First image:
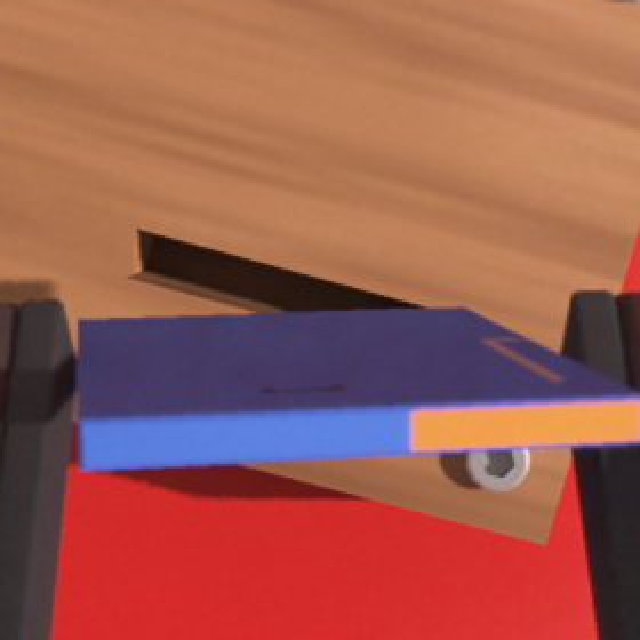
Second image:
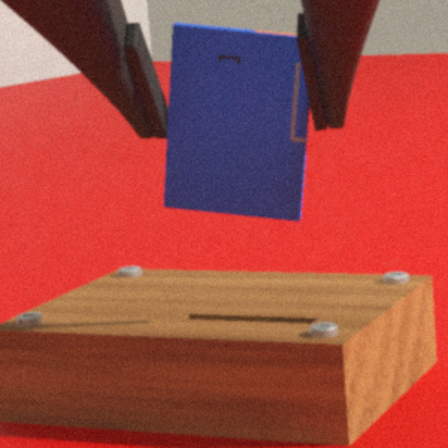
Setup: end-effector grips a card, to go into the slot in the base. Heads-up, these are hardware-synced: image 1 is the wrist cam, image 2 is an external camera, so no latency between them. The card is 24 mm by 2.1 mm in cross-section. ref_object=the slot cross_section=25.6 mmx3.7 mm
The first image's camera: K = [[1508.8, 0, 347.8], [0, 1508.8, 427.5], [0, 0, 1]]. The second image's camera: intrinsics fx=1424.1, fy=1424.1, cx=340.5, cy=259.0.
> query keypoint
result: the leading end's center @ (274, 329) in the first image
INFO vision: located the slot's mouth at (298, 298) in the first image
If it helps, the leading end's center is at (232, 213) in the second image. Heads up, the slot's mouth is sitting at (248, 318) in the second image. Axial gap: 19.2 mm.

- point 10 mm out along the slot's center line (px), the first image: (295, 307)
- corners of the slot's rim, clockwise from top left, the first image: (137, 228), (470, 318), (456, 366), (125, 277)
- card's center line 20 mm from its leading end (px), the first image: (325, 384)
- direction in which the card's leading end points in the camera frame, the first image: [-0.17, -0.20, 0.96]
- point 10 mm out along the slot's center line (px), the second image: (243, 263)
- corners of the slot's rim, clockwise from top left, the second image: (179, 319), (188, 313), (318, 318), (310, 323)
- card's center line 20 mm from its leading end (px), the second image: (239, 100)
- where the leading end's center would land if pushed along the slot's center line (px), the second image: (241, 319)
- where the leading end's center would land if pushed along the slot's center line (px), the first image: (282, 308)
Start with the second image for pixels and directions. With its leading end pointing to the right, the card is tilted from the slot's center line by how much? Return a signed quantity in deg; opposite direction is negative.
-8
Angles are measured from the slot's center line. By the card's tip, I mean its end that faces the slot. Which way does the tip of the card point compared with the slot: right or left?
Left
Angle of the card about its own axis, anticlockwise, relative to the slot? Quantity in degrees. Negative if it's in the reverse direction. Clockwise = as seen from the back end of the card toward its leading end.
16
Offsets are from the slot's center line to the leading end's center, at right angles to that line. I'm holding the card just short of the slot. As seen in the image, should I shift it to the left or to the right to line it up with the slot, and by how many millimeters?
To the right, 1.3 mm
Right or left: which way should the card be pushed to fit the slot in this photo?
It should be pushed to the right.
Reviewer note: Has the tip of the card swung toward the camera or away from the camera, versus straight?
The tip has swung 5° away from the camera.
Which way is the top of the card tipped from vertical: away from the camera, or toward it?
toward
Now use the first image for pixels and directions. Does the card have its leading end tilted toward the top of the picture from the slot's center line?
yes
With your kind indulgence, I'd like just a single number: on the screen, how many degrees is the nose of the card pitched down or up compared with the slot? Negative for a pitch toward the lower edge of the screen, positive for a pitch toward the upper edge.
+3°
